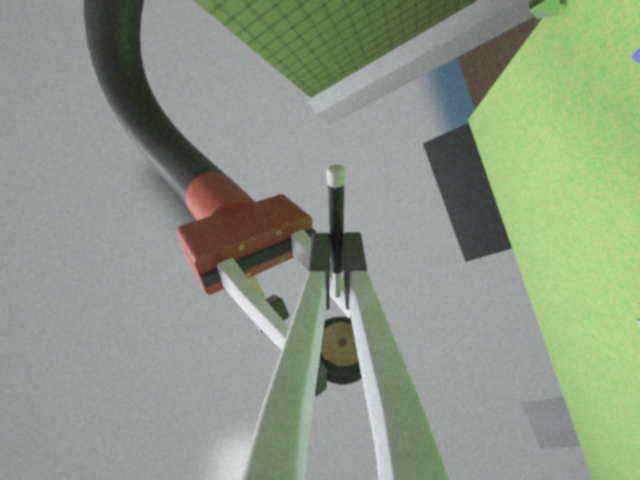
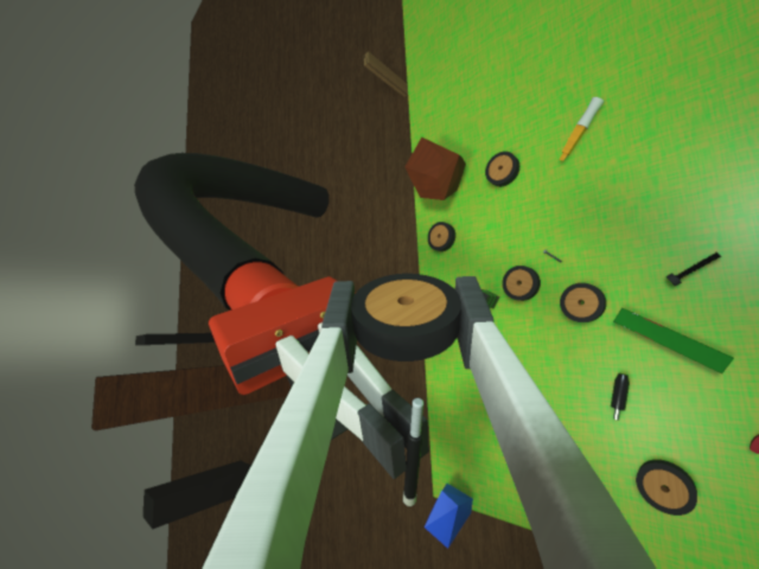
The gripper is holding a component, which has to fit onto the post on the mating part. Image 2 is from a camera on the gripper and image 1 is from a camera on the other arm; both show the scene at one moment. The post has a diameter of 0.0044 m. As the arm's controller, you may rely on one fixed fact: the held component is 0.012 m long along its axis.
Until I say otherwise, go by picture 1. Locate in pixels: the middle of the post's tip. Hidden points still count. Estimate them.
[337, 295]
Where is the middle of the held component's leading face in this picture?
[342, 342]
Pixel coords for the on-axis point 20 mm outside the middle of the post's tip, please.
[337, 315]
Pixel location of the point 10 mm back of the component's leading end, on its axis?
[341, 351]
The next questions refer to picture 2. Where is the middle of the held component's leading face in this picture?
[406, 325]
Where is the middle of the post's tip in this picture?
[418, 401]
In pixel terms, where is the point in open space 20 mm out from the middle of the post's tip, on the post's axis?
[421, 366]
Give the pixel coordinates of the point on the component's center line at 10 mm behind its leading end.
[405, 304]
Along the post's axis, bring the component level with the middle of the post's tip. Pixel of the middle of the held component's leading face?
[403, 379]
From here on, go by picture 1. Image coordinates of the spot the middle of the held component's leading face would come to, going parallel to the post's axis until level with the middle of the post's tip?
[342, 314]
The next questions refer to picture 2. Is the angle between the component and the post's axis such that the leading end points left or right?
right
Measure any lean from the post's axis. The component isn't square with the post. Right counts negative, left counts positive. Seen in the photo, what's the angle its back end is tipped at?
4°
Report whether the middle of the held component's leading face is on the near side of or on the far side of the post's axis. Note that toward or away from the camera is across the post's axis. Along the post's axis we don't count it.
far side
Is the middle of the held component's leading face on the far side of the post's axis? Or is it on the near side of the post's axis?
far side
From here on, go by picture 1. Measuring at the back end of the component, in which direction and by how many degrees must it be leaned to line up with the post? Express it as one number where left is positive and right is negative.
-3°
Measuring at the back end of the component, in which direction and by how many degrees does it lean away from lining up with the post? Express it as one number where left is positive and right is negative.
+3°
